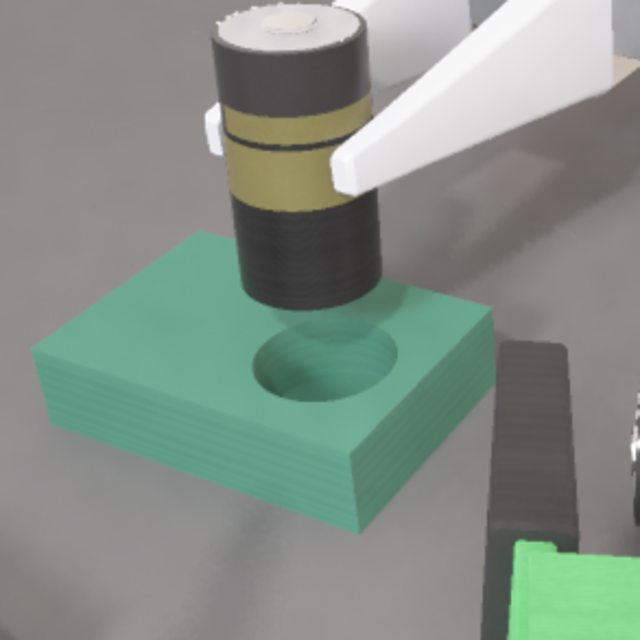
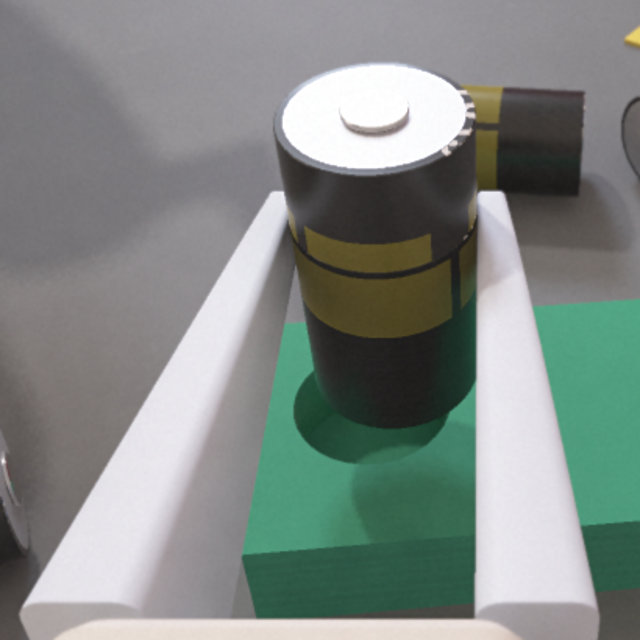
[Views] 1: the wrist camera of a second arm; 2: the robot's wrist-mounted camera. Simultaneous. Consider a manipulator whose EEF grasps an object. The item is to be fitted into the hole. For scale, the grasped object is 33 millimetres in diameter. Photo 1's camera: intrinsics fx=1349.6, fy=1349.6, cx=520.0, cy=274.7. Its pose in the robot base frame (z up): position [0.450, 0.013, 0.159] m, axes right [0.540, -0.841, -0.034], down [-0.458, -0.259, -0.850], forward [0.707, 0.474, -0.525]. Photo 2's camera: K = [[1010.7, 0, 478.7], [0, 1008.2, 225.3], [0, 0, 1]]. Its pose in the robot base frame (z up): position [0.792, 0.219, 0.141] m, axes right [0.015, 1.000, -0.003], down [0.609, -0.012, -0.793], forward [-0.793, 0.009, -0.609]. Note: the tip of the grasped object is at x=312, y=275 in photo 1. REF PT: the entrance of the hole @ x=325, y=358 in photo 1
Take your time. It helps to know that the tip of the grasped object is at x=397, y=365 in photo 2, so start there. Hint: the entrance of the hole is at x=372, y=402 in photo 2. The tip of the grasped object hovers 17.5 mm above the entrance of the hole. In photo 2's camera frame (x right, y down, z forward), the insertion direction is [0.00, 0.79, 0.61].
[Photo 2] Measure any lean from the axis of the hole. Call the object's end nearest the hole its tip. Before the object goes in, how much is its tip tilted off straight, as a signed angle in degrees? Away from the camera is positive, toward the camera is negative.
+2.6°
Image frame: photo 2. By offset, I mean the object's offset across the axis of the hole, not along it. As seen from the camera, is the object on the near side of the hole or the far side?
near
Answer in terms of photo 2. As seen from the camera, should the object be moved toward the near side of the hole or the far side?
far
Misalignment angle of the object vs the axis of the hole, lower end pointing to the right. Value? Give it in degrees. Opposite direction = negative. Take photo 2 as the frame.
0.6
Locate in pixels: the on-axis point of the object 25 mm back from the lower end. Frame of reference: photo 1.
x=303, y=179
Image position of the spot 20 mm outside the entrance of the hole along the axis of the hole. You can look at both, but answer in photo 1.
x=315, y=286
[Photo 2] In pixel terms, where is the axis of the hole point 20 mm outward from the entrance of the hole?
x=366, y=335
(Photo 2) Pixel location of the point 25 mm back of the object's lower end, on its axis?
x=389, y=274
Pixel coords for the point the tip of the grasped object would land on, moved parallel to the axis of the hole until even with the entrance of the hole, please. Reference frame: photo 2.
x=401, y=423
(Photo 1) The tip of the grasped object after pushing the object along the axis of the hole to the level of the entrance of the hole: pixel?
x=320, y=337
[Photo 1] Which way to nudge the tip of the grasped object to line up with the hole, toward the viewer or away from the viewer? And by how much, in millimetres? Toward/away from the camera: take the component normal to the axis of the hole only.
9 mm toward
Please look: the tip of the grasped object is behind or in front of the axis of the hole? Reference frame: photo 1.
Behind
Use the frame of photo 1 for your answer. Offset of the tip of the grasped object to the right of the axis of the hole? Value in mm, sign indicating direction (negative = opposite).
0
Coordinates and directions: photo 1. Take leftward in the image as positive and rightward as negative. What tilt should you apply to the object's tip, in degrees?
-2.1°
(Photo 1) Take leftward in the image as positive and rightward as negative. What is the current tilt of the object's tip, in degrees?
2.1°
